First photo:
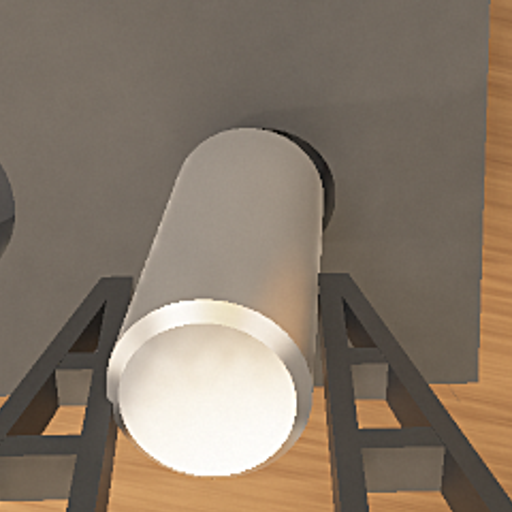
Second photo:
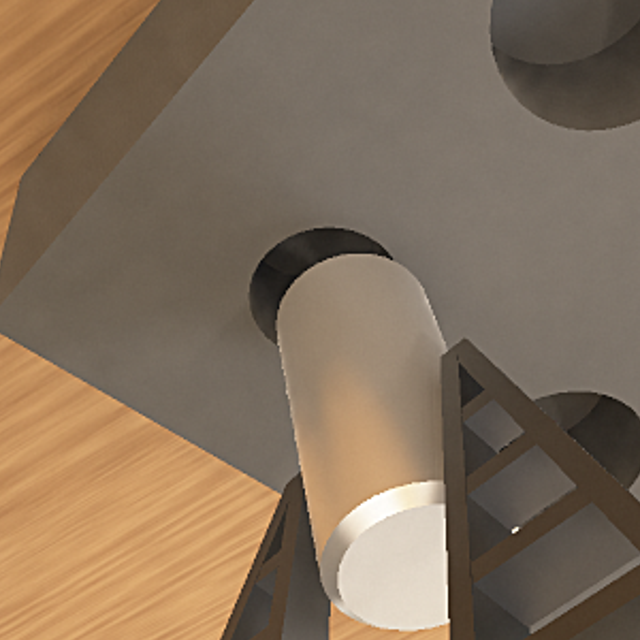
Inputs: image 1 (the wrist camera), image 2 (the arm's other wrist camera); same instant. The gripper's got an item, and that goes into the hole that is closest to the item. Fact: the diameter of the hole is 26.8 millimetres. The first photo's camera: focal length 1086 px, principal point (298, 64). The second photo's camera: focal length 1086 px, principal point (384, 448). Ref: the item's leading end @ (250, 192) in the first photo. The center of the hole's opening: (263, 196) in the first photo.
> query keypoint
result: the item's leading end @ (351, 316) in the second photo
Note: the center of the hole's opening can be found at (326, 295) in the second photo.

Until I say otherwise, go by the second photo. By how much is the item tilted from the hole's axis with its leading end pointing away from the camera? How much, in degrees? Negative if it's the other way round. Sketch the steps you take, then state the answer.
If it were straight, the item would be seen about 35° from end-on
It's seen about 33° from end-on
Its rear end leans 35 - 33 = 2° toward the camera, so its leading end points away from the camera
Answer: 2
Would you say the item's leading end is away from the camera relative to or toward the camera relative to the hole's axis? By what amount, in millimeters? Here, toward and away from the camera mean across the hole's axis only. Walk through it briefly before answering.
The second photo: leading end at (351, 316), hole at (326, 295)
The first photo: leading end at (250, 192), hole at (263, 196)
Let g be the gap along the axis, d the offset away from the second photo's camera, and s the offset to the right in the second photo
s ≈ 3.7 mm
In the second photo it looks 4.1 mm out along the axis: 0.55 g + 0.84 d - 0.01 s = 4.1
In the first photo it looks -0.6 mm out along the axis: 0.42 g - 0.75 d - 0.51 s = -0.6
Solving: g = 5.5 mm, d = 1.3 mm
Answer: Away, 1.3 mm
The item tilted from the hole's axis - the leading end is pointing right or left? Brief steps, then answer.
Leading end at (351, 316)
50 mm back along its center line: (406, 509)
If it were straight, that would be at (392, 522)
The difference has a component of 16.2 px right
At about 7.36 px/mm, that's 16.2 / 7.36 = 2.2 mm
Its rear end leans asin(2.2 / 50) = 3° that way, so its leading end points left
Answer: Left
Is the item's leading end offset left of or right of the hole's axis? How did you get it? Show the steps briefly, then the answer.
Leading end at (351, 316), hole at (326, 295)
Gap along the axis ≈ 5.6 mm
Pushed straight in, it lands at (348, 298)
Its miss has a component of 21.2 px right
Scale that way ≈ 5.74 px/mm
Offset = 21.2 / 5.74 = 3.7 mm
Answer: Right
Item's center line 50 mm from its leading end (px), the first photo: (218, 348)
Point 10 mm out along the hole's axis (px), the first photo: (262, 220)
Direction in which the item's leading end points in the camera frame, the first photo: [0.05, -0.31, 0.95]
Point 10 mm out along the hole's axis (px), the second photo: (331, 328)
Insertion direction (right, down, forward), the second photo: [-0.13, -0.65, 0.75]
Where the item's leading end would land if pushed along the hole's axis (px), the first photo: (251, 179)
